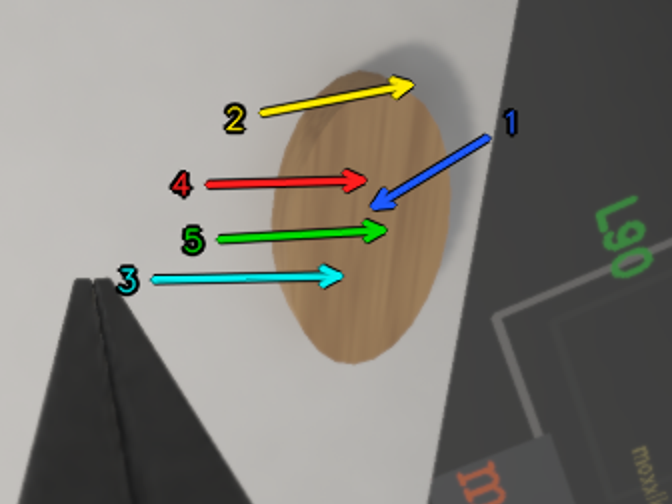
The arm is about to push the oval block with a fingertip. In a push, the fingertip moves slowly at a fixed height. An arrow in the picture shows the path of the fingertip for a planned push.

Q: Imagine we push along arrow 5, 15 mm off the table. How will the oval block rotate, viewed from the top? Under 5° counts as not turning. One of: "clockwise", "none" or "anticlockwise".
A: none

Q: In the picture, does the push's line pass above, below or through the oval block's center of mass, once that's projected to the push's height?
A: Through it

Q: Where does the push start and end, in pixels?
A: From [220, 239] to [382, 230]
